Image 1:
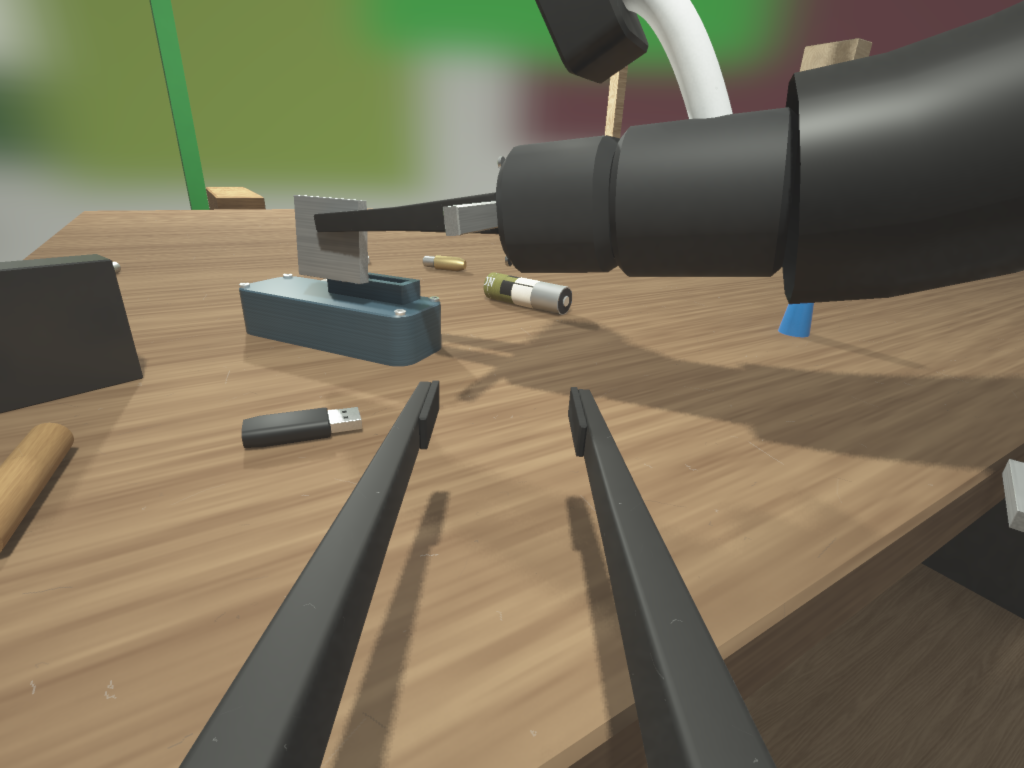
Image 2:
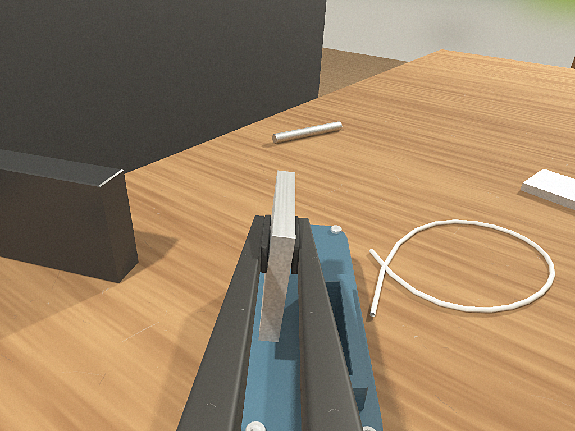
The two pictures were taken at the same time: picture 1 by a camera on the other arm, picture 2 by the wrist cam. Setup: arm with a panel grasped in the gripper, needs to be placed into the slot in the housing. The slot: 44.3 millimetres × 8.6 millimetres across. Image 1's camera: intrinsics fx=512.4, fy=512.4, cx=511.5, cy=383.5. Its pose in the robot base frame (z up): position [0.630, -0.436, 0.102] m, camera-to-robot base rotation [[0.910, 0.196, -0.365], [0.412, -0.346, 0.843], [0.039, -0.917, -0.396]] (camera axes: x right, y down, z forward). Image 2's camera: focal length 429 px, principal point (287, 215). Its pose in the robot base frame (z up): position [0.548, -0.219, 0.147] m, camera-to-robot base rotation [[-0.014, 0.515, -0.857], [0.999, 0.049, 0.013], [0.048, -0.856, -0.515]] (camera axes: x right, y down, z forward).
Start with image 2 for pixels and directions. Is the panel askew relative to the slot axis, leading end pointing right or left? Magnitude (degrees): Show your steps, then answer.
Leading end at (271, 297)
30 mm back along its center line: (280, 229)
If it were straight, that would be at (274, 228)
The difference has a component of 6.9 px right
At about 3.02 px/mm, that's 6.9 / 3.02 = 2.3 mm
Its back end leans asin(2.3 / 30) = 4° that way, so its leading end points left
Answer: Left, 4°
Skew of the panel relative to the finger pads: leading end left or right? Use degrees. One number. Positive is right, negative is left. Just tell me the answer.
-4
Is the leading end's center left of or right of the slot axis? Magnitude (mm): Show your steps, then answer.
Leading end at (271, 297), slot at (332, 321)
Gap along the axis ≈ 1.8 mm
Pushed straight in, it lands at (271, 301)
Its miss has a component of 62.8 px left
Scale that way ≈ 2.78 px/mm
Offset = 62.8 / 2.78 = 22.6 mm
Answer: Left, 22.6 mm
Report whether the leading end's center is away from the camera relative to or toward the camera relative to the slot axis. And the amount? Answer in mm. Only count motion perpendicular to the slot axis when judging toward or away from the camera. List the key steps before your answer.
Image 2: leading end at (271, 297), slot at (332, 321)
Image 1: leading end at (333, 278), slot at (372, 276)
Let g be the gap along the axis, d the offset away from image 2's camera, and s the offset to the right in image 2
s ≈ -22.6 mm
In image 2 it looks 4.8 mm out along the axis: 0.72 g + 0.69 d + 0.07 s = 4.8
In image 1 it looks -0.6 mm out along the axis: 0.98 g + 0.14 d + 0.15 s = -0.6
Solving: g = 1.8 mm, d = 7.4 mm
Answer: Away, 7.4 mm
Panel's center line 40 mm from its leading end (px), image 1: (329, 200)
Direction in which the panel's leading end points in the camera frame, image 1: [-0.07, 0.94, 0.33]
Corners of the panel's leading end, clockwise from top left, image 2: (265, 261), (281, 263), (278, 342), (258, 340)
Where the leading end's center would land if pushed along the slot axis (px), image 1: (333, 281)
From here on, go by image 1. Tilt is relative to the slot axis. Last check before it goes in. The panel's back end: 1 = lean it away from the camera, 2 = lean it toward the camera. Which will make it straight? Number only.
2
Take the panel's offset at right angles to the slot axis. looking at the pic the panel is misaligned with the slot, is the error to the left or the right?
to the left
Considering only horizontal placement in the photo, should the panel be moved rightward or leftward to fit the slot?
It should be moved rightward.
